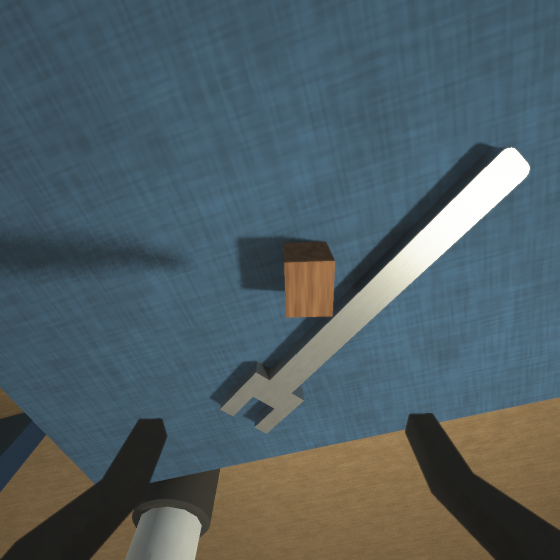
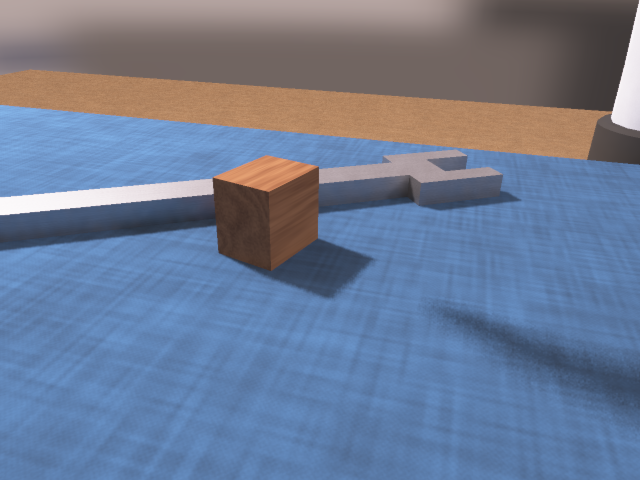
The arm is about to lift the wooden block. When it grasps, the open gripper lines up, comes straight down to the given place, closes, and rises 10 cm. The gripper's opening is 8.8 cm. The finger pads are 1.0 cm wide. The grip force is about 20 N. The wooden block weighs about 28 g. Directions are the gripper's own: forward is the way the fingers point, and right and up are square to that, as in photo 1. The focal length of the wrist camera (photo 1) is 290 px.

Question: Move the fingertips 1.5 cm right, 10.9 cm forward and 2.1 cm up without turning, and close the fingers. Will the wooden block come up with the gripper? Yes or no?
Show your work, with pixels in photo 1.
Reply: Open fingertips: (238, 262) and (369, 259)
Their height above the table: 2.1 cm
Way in: clear.
The fingers overlap it by 1.7 cm from their tips.
Width at the pads: 3.0 cm
Once gripped, the pads press on it head-on.
Weight: about 28 g
Center of mass: (306, 278), 1.4 cm horizontally from the middle of where it's gripped
The pads can hold that.
Answer: Yes

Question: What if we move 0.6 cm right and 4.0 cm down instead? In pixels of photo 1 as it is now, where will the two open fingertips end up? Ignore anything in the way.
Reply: (197, 492) and (405, 488)

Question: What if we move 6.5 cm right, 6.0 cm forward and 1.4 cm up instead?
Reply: (323, 307) and (489, 303)
